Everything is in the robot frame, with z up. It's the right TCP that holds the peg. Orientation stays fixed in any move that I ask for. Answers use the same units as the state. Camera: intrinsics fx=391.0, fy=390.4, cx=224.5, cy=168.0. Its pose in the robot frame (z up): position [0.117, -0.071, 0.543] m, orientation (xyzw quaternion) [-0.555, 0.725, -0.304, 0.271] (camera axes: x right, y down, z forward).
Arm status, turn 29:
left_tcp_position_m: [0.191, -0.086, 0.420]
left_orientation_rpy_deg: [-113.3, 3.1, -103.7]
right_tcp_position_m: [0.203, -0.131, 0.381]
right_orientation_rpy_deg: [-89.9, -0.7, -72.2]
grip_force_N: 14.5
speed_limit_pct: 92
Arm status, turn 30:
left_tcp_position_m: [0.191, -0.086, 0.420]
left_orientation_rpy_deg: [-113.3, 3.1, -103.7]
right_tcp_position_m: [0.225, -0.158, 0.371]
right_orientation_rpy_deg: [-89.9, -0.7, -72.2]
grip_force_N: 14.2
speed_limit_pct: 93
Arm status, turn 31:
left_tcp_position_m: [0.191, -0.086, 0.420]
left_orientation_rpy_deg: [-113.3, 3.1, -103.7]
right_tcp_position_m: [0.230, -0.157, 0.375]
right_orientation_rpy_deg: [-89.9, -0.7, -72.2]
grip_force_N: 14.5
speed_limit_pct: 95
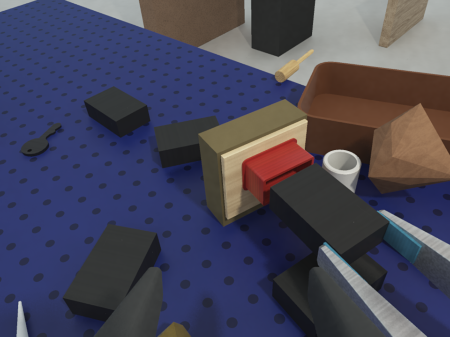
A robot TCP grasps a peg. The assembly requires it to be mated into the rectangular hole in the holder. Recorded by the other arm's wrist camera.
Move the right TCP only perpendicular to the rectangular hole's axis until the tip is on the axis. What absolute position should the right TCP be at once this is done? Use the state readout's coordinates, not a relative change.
[0.231, -0.160, 0.371]
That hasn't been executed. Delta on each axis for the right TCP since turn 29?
[0.027, -0.026, -0.006]
